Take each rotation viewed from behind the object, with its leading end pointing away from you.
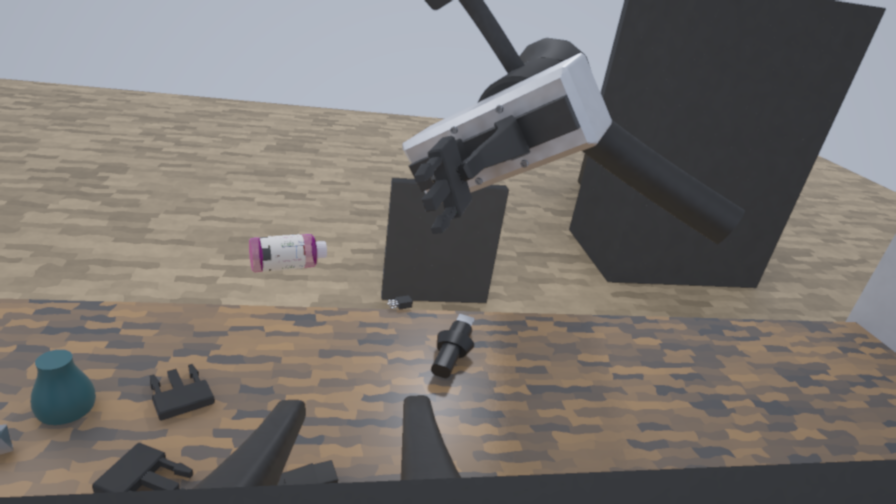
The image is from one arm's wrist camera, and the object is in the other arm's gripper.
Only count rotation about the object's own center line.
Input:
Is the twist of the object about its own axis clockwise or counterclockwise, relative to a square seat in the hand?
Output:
counterclockwise
